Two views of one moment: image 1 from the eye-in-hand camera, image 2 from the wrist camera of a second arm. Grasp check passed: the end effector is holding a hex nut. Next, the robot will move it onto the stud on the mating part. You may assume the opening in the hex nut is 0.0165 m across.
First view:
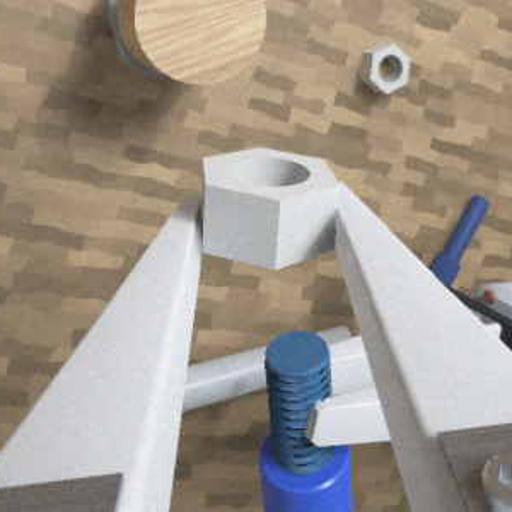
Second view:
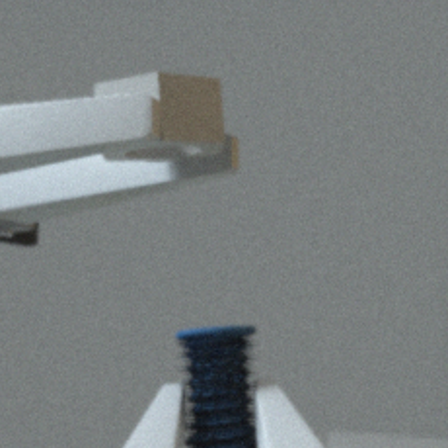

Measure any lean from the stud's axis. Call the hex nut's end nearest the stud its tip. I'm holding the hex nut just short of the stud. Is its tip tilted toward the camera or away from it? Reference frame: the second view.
Away from the camera.

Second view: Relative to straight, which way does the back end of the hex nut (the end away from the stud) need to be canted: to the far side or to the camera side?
Far side

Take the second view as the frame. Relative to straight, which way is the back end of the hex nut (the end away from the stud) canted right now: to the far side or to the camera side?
Camera side

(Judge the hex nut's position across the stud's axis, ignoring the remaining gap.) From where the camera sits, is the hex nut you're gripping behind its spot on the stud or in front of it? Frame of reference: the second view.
Behind

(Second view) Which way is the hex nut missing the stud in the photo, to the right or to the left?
It's missing it to the left.

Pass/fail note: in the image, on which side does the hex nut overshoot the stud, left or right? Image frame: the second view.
Left
